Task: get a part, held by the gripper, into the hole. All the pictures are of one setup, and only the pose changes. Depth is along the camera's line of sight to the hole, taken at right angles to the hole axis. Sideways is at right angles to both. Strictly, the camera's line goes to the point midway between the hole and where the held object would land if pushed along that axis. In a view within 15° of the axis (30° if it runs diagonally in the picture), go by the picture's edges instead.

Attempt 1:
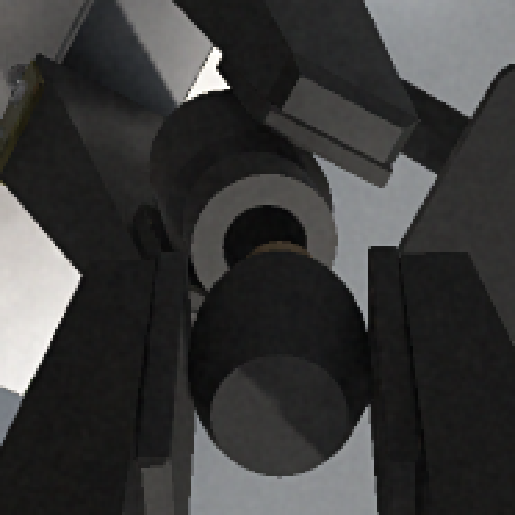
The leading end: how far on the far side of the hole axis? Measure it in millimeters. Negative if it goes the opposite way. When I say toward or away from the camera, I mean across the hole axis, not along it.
-1
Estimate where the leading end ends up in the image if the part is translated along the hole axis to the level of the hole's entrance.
(259, 234)

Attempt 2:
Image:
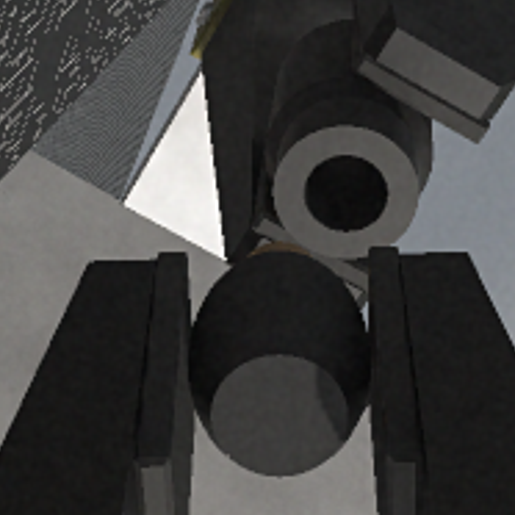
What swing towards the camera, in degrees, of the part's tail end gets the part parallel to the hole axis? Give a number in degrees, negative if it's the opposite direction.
-5
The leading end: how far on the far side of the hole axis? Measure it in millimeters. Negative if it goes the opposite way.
+1
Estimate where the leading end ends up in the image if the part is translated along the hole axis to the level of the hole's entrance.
(290, 199)

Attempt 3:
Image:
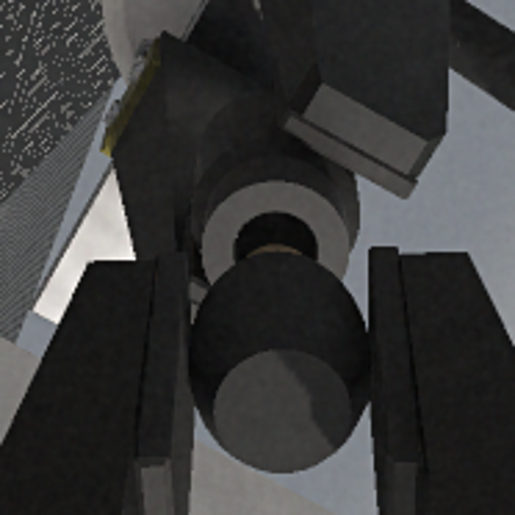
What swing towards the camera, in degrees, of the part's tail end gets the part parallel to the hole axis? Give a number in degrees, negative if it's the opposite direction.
-1
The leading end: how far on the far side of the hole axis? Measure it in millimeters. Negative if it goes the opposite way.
-2
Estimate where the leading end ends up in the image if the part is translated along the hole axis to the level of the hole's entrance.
(275, 236)

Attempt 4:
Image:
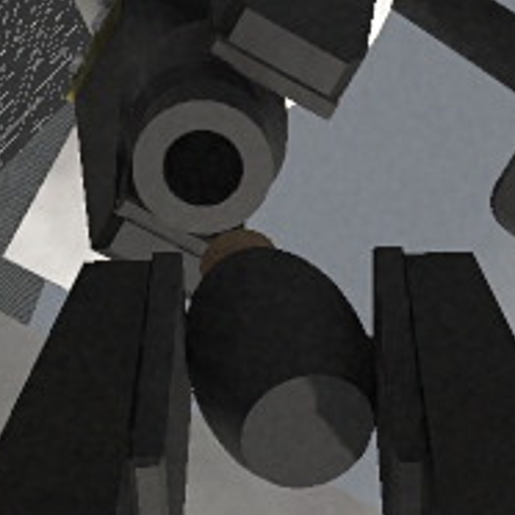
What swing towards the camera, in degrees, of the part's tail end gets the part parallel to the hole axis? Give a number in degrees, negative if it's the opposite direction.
+5
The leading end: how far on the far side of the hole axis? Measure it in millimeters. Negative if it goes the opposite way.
+1
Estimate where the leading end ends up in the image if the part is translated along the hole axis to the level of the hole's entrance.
(243, 178)

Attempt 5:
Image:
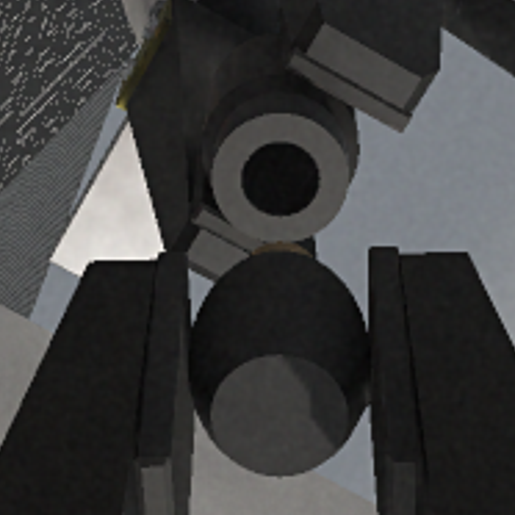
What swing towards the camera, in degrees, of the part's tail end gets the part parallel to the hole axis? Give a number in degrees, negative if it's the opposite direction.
0
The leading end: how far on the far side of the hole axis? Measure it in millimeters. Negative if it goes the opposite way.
0
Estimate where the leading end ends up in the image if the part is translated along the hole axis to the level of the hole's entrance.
(280, 179)

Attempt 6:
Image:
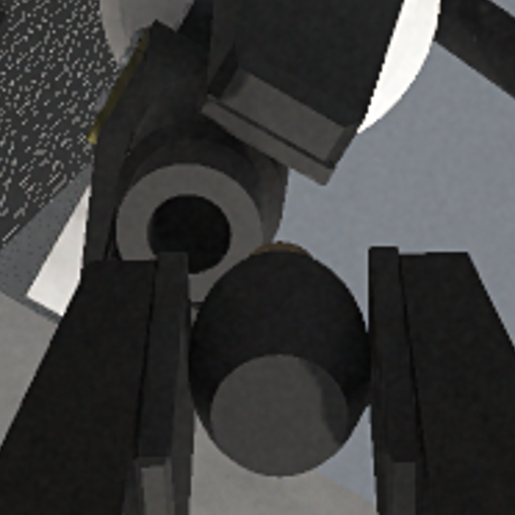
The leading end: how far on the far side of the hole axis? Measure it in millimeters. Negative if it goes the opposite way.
-3
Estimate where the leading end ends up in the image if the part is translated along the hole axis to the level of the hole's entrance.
(286, 230)

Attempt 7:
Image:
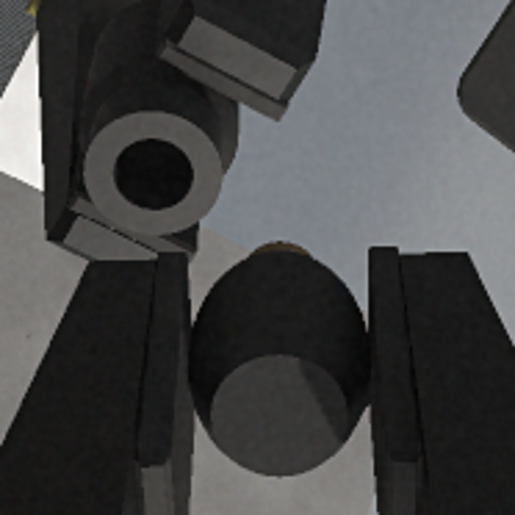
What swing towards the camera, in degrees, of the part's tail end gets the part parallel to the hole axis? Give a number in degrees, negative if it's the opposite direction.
-8
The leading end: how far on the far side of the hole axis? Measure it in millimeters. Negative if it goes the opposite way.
-3
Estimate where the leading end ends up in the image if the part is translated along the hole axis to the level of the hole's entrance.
(279, 155)

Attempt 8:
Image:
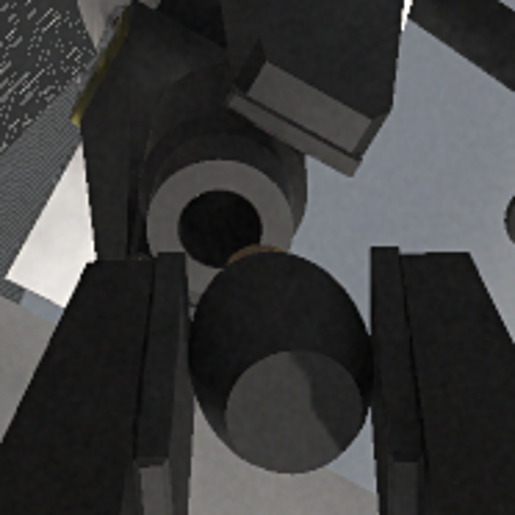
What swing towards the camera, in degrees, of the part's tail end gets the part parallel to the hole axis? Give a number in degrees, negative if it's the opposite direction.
-3
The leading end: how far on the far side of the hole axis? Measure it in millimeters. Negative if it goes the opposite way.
-1
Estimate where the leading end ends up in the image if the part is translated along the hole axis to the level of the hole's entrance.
(261, 225)
